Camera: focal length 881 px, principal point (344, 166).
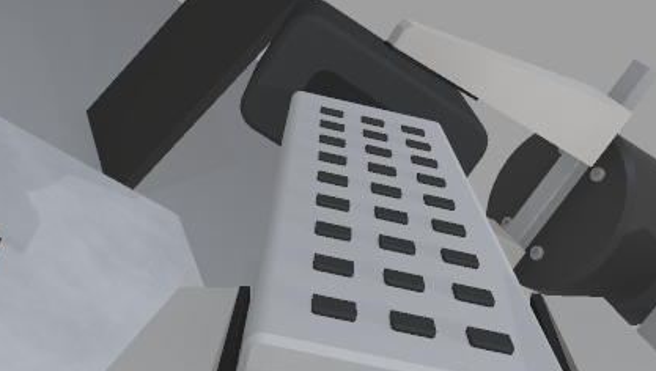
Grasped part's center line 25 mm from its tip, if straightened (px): (366, 162)
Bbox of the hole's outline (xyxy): [281, 63, 453, 205]

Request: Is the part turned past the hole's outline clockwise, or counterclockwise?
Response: counterclockwise

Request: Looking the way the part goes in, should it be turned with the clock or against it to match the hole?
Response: With it
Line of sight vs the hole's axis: 15°

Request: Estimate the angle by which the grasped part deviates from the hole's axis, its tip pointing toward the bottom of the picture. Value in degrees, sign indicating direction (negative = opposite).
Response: 0
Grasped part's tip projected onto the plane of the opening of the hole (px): (360, 118)
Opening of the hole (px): (368, 136)

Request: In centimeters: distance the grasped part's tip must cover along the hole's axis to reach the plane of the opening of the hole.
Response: Hard to tell from nearly end-on: roughly 0.00 to 1.90 cm. A look from the side would settle it.
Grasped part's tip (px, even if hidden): (362, 132)
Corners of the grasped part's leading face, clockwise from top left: (296, 92), (438, 125), (426, 171), (285, 139)
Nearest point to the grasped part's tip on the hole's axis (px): (370, 152)

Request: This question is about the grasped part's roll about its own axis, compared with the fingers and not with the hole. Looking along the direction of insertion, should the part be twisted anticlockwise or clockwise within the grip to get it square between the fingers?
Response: anticlockwise

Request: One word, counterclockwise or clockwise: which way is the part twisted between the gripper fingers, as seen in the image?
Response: clockwise
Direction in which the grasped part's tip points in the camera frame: [-0.02, -0.29, 0.96]

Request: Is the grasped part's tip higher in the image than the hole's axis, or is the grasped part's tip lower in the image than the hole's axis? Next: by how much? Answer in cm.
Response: 0.48 cm higher

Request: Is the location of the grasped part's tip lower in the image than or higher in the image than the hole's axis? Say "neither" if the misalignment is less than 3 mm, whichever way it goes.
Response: Higher
